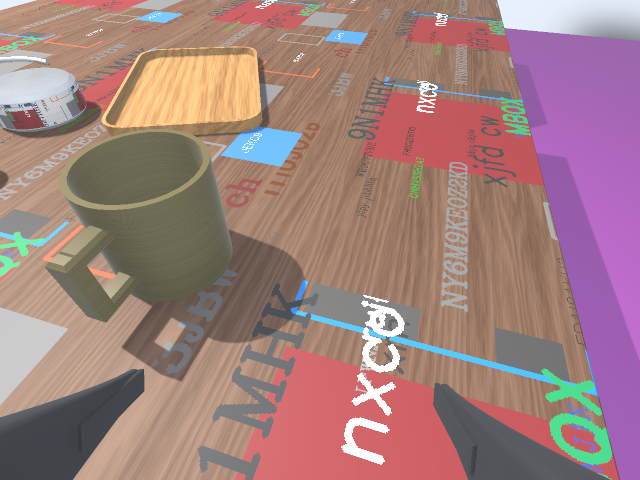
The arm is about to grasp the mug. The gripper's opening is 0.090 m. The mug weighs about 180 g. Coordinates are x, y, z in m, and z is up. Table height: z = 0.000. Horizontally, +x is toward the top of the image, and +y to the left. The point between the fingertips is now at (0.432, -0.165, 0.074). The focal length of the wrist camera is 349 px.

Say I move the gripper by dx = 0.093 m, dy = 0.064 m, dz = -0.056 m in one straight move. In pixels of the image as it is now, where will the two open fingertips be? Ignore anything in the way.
(123, 264) and (270, 271)

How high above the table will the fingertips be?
0.018 m

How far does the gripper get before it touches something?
About 0.095 m

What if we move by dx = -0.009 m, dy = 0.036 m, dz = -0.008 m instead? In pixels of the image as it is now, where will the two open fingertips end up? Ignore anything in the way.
(27, 417) and (317, 432)

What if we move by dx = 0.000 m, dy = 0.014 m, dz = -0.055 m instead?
(157, 432) and (368, 443)

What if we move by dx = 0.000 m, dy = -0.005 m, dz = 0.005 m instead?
(156, 373) and (454, 387)

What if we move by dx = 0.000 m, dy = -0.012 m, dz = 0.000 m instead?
(182, 380) and (471, 394)

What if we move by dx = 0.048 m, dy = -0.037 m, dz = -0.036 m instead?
(281, 312) and (468, 321)

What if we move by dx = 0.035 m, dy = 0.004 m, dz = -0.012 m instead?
(174, 305) and (396, 315)
